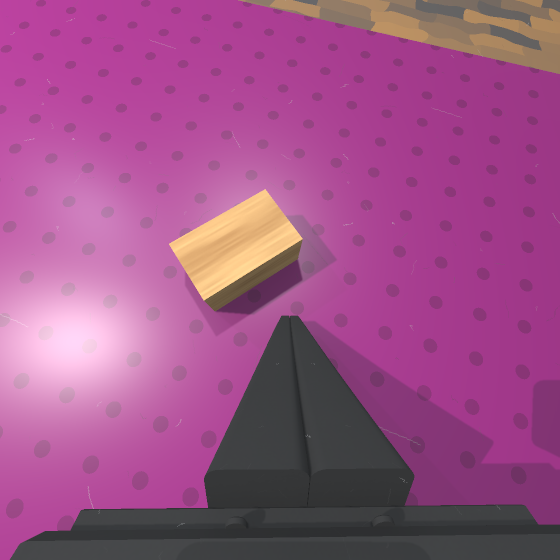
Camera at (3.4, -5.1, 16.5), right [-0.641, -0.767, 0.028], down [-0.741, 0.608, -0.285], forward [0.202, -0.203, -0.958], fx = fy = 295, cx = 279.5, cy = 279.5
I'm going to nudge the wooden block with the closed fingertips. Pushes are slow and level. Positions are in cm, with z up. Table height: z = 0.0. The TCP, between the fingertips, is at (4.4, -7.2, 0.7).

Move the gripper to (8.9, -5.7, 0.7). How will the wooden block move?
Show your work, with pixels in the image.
The push goes from (289, 327) to (217, 281).
In the image, it goes mostly left.
The center of mass is at (239, 252). Projected to the push's height, it's at (240, 257).
The push's line passes below the center of mass.
Pushing left, below the center of mass, turns it clockwise.
Answer: It slides, and turns clockwise by about 30° (seen from above).
